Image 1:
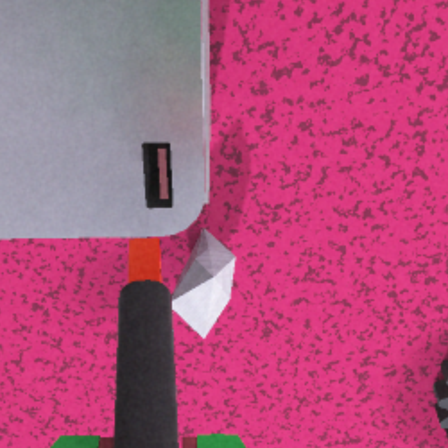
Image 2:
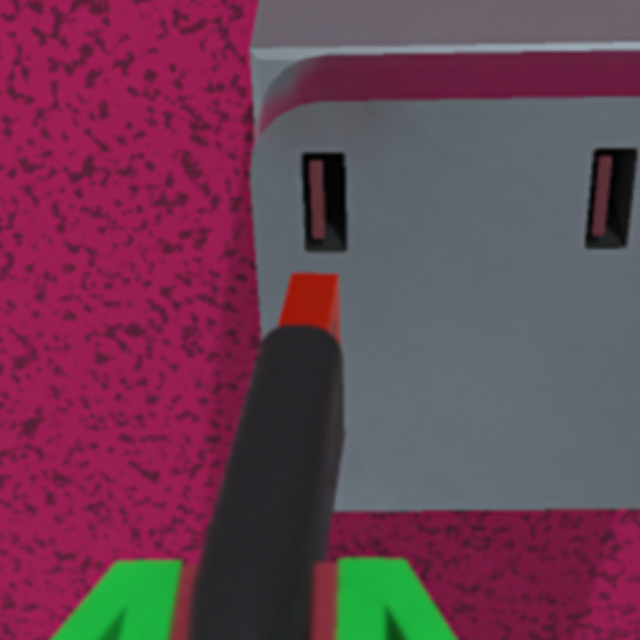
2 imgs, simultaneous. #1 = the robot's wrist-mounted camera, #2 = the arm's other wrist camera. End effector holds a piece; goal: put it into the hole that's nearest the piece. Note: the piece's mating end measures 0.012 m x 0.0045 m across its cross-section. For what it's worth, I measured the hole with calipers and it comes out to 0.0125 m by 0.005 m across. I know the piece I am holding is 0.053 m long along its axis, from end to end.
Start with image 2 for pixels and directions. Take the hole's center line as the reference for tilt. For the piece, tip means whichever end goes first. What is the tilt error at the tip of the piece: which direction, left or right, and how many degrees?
Right, 4.1°
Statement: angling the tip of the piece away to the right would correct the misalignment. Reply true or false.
false
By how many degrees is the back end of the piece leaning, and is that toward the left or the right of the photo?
4.1°, toward the left.
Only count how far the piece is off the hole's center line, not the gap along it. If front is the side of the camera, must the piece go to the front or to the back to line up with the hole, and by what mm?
To the back, 1.9 mm.
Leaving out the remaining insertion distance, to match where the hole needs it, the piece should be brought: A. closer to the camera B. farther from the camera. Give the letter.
B
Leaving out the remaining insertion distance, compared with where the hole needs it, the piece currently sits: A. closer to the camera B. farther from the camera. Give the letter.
A
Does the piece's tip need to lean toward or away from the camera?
It needs to lean toward the camera.
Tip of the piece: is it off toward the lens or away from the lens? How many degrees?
Away from the lens, 3.6°
